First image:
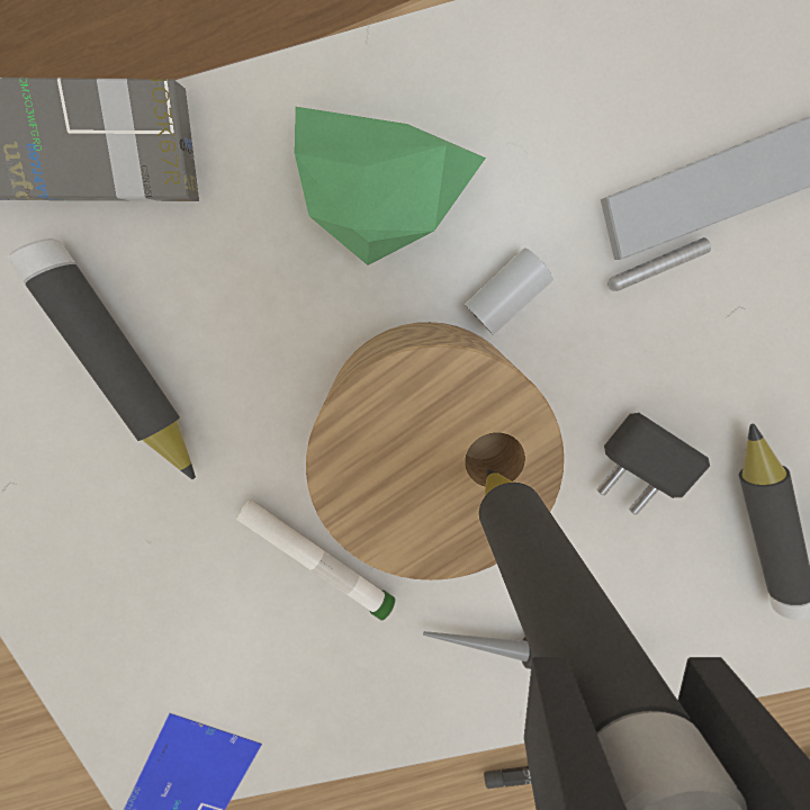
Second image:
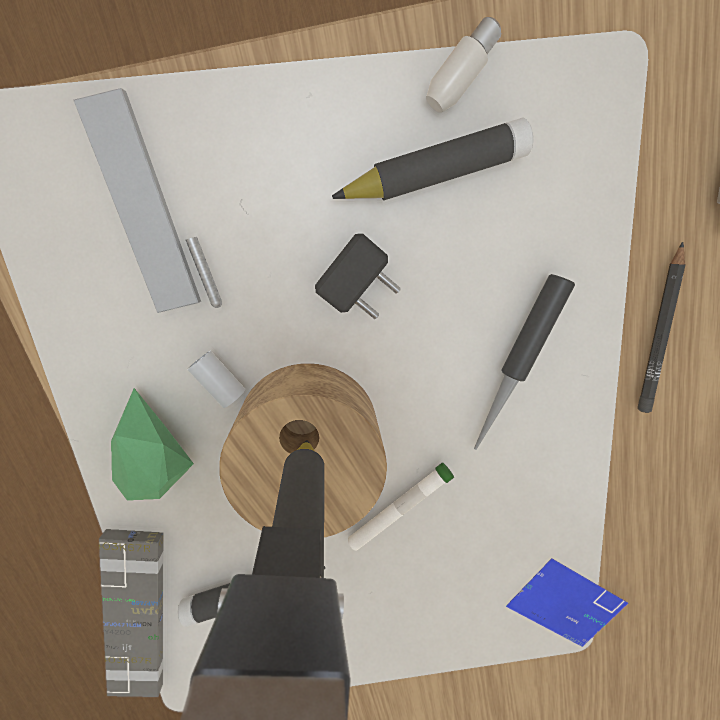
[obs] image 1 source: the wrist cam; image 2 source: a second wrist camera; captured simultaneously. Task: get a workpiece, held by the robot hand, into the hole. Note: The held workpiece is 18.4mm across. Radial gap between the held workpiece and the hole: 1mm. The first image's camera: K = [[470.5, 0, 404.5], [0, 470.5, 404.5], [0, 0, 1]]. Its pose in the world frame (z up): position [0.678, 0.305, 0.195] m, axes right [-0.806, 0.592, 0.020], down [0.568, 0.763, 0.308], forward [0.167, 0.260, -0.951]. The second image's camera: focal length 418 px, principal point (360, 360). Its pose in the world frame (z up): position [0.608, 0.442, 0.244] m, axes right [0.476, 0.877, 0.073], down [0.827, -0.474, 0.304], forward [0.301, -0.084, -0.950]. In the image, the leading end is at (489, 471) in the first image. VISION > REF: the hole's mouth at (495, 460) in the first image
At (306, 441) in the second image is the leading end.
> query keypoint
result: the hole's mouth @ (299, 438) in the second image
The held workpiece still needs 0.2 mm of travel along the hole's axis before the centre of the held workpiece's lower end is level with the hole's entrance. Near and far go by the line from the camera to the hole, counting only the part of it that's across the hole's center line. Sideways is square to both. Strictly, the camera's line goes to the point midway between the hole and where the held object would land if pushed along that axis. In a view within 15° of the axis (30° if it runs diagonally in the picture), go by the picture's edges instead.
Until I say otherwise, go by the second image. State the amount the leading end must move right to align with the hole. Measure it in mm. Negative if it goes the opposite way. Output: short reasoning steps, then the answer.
Leading end at (306, 441), hole at (299, 438)
Gap along the axis ≈ 0.2 mm
Pushed straight in, it lands at (306, 441)
Its miss has a component of 7.9 px right
Scale that way ≈ 1.96 px/mm
Offset = 7.9 / 1.96 = 4.0 mm
Answer: -4.0
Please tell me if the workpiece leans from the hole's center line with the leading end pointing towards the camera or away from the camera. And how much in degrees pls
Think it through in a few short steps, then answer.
If it were straight, the workpiece would be seen about 29° from end-on
It's seen about 26° from end-on
Its rear end leans 29 - 26 = 3° towards the camera, so its leading end points away from the camera
Answer: away, 3 degrees
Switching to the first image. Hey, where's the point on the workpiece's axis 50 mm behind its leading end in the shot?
(538, 564)
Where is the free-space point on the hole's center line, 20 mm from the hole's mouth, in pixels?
(508, 489)
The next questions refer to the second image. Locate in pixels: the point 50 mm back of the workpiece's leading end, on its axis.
(301, 498)
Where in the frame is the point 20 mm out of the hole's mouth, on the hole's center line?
(296, 458)
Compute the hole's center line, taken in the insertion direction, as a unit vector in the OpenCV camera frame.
[-0.07, -0.30, 0.95]
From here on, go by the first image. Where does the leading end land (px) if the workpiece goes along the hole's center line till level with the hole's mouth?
(489, 471)
